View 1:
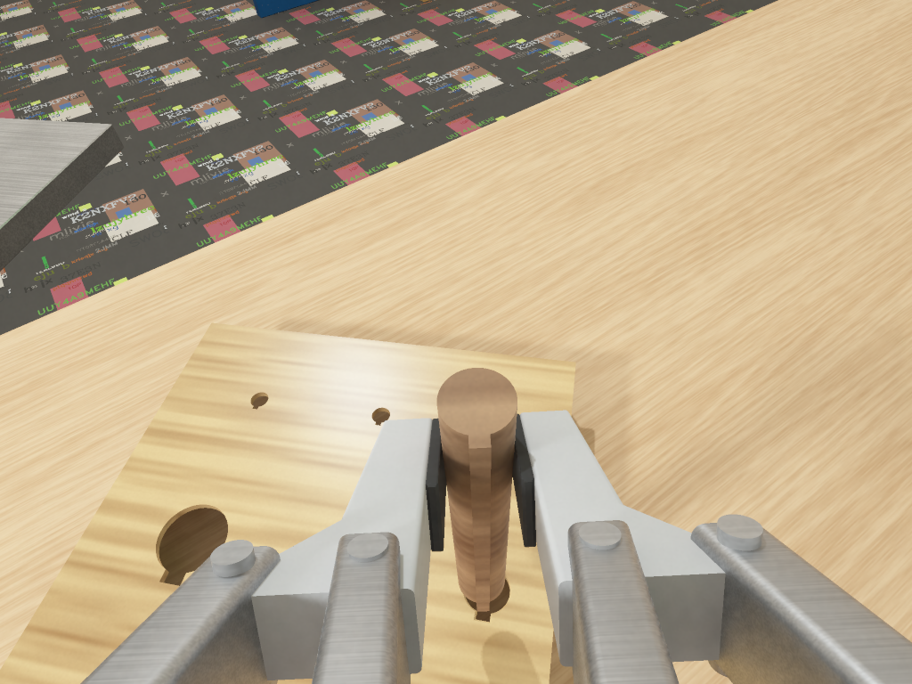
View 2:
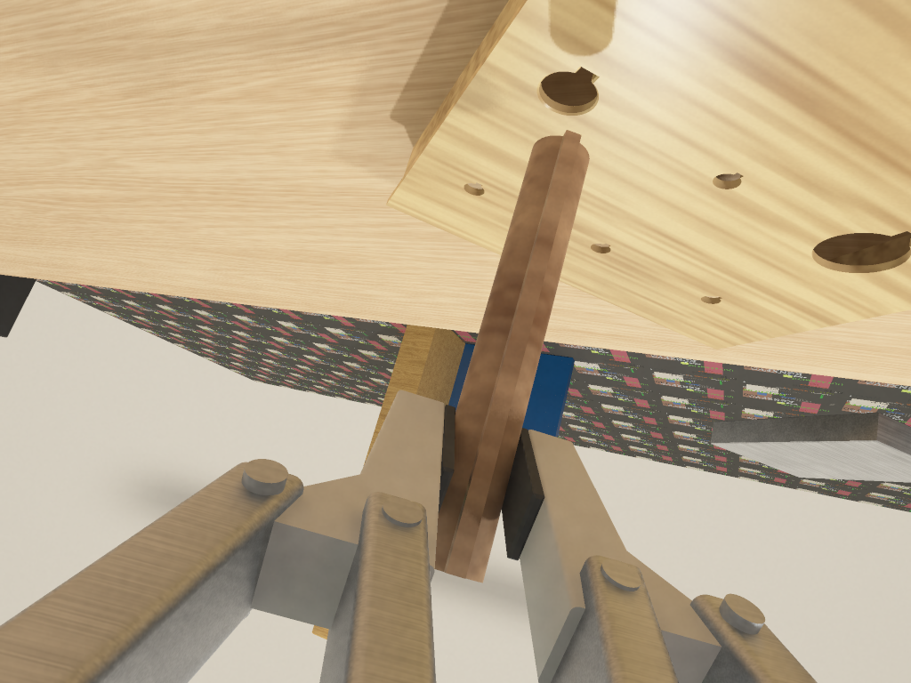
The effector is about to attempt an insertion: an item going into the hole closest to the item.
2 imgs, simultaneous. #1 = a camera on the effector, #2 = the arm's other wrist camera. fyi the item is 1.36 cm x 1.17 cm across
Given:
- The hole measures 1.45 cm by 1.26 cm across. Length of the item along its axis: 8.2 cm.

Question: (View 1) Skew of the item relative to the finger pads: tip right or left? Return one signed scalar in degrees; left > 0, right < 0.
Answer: +1

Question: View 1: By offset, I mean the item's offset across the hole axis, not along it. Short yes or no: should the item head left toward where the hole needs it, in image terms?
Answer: No

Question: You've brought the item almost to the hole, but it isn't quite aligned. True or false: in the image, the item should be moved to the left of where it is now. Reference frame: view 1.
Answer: False

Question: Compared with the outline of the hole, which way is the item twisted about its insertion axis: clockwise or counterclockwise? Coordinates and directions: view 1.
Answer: It's twisted counterclockwise.

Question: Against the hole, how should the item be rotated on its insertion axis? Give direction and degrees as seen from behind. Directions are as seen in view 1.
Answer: Clockwise 13°

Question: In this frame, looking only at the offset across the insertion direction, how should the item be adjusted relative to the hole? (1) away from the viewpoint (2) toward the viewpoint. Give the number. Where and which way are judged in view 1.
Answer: 1

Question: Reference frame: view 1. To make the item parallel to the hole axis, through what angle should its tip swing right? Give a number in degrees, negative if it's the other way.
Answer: +1

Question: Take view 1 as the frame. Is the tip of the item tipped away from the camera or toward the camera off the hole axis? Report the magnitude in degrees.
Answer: away, 3°

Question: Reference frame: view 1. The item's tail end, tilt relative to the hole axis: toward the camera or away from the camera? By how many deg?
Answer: toward, 3°
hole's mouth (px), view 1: [487, 589]
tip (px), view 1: [481, 578]
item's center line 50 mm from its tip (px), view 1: [479, 493]
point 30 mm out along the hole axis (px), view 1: [484, 545]
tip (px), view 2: [560, 155]
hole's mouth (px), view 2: [567, 94]
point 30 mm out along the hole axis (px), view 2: [535, 216]
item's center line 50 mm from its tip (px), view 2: [498, 385]
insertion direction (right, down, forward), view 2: [0.26, -0.93, 0.27]
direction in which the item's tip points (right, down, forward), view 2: [0.27, -0.91, 0.32]
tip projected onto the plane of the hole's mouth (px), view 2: [577, 87]
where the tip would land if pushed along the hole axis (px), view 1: [483, 601]

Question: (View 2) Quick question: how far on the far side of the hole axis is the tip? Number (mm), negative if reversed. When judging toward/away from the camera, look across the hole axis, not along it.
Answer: -2.8
